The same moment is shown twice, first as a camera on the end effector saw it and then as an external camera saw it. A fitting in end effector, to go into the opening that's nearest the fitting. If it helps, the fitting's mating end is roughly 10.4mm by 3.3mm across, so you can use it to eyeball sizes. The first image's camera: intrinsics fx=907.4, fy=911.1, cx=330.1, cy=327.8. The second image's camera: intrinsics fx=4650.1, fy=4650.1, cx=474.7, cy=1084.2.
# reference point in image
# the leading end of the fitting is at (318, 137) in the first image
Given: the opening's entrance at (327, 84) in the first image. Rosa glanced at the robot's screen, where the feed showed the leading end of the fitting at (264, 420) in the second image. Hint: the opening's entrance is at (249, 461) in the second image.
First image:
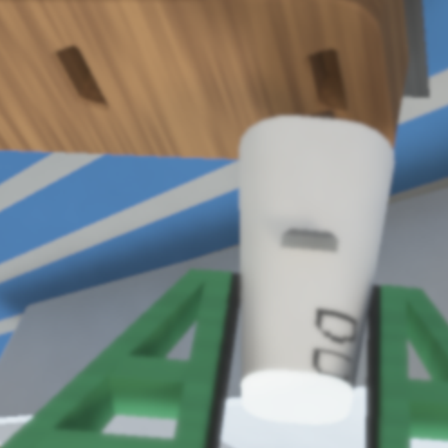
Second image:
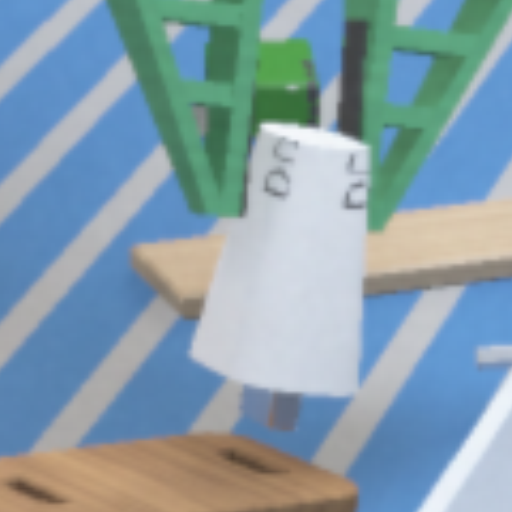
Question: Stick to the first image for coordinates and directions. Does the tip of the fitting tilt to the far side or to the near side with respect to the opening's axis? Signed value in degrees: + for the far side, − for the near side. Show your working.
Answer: If it were straight, the fitting would be seen about 51° from end-on
It's seen about 50° from end-on
Its tail end leans 51 - 50 = 1° to the near side, so its tip points to the far side
Answer: 1
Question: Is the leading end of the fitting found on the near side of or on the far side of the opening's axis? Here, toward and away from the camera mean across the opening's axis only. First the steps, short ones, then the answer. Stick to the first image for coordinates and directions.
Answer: The first image: tip at (318, 137), opening at (327, 84)
The second image: tip at (264, 420), opening at (249, 461)
Let g be the gap along the axis, d the offset away from the first image's camera, and s the offset to the right in the first image
s ≈ 0.4 mm
In the first image it looks 6.2 mm out along the axis: 0.75 g + 0.67 d = 6.2
In the second image it looks 5.0 mm out along the axis: 0.96 g - 0.25 d + 0.11 s = 5.0
Solving: g = 5.9 mm, d = 2.7 mm
Answer: Far side
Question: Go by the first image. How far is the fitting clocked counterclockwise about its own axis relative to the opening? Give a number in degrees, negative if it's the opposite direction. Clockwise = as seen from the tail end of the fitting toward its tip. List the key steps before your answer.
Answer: Across its tip, its midline runs from (305, 136) to (331, 138)
Matched to the opening, that would run from (305, 137) to (331, 136)
So it's rolled about 12° clockwise
Answer: -12
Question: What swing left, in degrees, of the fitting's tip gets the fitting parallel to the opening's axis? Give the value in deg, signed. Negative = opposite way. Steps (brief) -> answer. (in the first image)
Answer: Tip at (318, 137)
30 mm back along its center line: (299, 361)
If it were straight, that would be at (269, 359)
The difference has a component of 29.9 px right
At about 9.53 px/mm, that's 29.9 / 9.53 = 3.1 mm
Its tail end leans asin(3.1 / 30) = 6° that way, so its tip points left
Answer: -6
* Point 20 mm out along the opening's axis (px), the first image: (296, 220)
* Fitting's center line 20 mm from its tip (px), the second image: (294, 256)
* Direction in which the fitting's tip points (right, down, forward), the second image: [-0.19, 0.93, 0.32]
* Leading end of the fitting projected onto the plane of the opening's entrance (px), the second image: (260, 467)
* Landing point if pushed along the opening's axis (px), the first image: (326, 99)
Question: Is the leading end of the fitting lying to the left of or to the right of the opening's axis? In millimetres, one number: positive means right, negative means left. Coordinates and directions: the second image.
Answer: 1.4
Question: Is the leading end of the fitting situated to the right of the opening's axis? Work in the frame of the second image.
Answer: Yes
